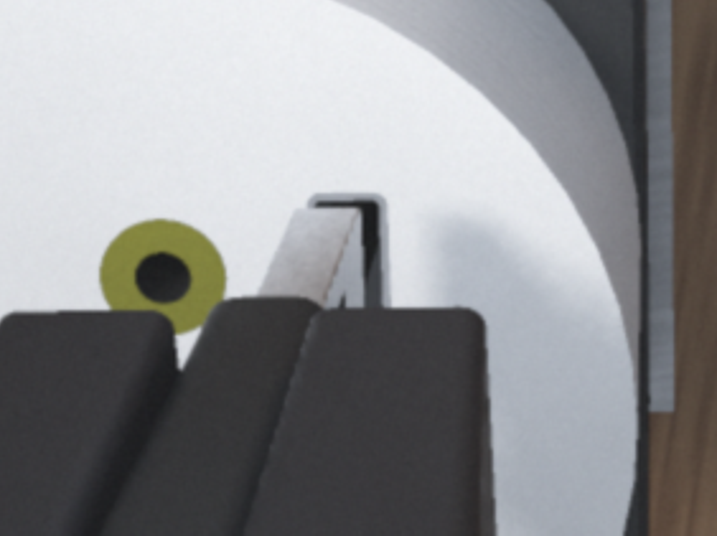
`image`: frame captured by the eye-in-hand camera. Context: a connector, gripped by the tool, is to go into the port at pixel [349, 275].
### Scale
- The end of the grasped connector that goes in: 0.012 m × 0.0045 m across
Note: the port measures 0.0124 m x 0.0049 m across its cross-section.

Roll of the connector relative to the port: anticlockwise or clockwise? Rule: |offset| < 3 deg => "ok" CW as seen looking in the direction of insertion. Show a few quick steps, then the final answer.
Across its leading end, its midline runs from (297, 288) to (364, 287)
Matched to the port, that would run from (297, 288) to (364, 287)
So it's rolled about 0°
Answer: ok

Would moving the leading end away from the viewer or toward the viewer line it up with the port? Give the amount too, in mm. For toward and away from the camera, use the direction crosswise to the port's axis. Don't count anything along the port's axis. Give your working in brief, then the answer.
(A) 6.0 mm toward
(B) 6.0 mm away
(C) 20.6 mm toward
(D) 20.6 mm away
Leading end at (331, 287), port at (349, 275)
Gap along the axis ≈ 9.1 mm
Pushed straight in, it lands at (362, 202)
Its miss has a component of 73.5 px toward the viewer
Scale that way ≈ 12.28 px/mm
Offset = 73.5 / 12.28 = 6.0 mm
Answer: B

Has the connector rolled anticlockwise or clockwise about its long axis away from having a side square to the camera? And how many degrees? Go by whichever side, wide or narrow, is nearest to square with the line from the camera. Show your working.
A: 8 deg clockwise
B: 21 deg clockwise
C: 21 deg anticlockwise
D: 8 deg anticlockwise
Across its leading end, its midline runs from (297, 288) to (364, 287)
Square to the camera, that would run from (299, 277) to (362, 298)
So it's rolled about 21° anticlockwise
Answer: C

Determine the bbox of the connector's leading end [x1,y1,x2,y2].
[294, 205, 367, 368]

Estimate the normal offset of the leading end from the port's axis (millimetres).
6.1

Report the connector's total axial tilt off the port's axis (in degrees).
0
